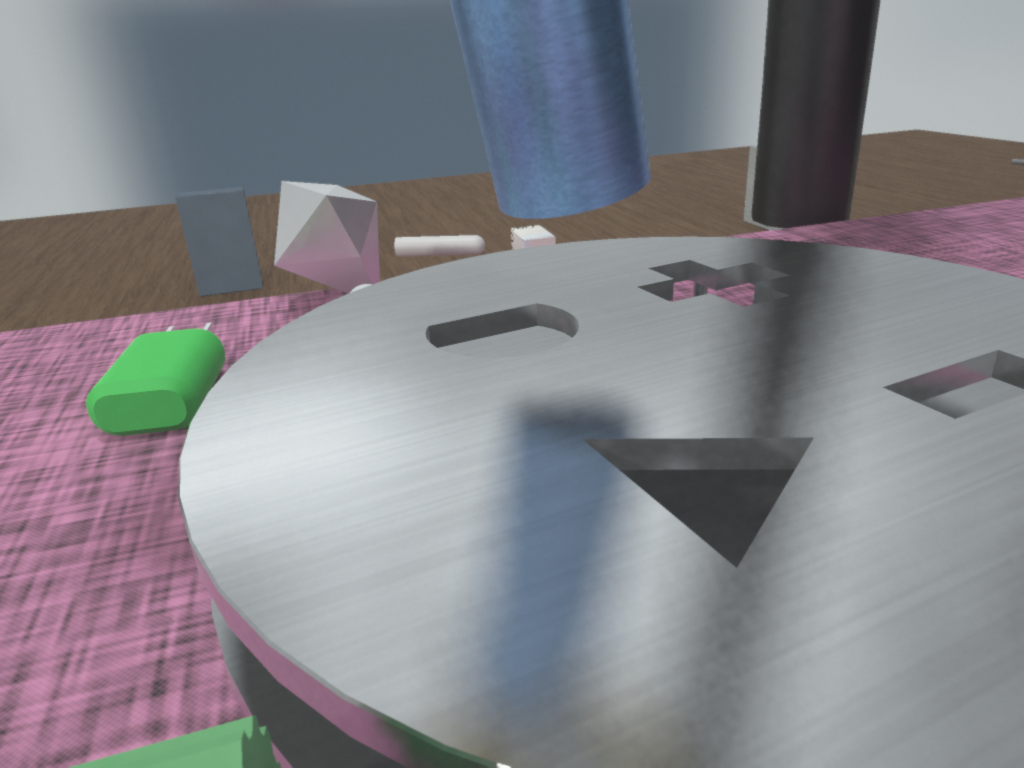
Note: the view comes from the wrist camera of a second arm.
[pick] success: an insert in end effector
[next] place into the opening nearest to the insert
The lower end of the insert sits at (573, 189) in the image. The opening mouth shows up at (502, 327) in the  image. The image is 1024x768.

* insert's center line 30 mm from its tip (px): (549, 58)
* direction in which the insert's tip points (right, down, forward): [0.22, 0.84, 0.50]
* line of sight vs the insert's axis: 74°

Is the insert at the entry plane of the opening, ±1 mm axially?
no
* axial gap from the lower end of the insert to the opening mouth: 31 mm
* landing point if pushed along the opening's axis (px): (575, 311)

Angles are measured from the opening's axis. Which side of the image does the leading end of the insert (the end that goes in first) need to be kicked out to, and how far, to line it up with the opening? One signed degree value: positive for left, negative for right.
10°

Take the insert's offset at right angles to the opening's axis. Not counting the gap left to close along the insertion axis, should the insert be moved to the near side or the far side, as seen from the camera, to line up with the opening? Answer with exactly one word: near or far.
near

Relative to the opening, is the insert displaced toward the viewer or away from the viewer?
Away from the viewer

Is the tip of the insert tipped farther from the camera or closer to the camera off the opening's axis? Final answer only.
farther

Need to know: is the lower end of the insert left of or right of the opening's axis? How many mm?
right, 19 mm

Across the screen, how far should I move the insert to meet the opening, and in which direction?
19 mm to the left
